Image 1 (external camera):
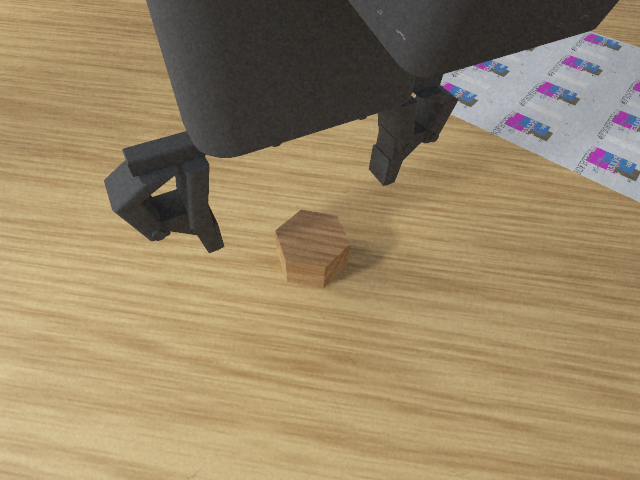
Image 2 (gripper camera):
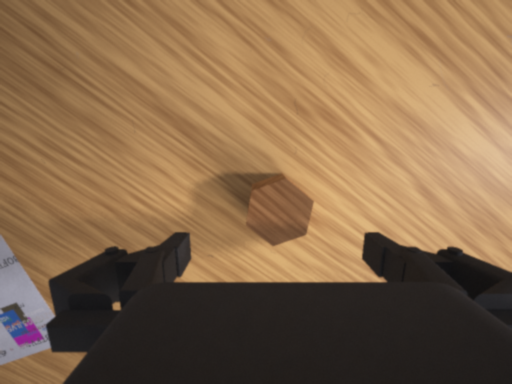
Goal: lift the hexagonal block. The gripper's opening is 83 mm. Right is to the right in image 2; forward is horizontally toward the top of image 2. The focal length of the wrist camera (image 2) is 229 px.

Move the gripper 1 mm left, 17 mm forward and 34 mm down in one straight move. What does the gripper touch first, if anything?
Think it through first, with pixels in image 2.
Path of the gripper's tip: (276, 245) to (270, 195)
Height above the table: 27 mm to -7 mm
After 30 mm, a finger hits the table at (345, 192).
Answer: The table
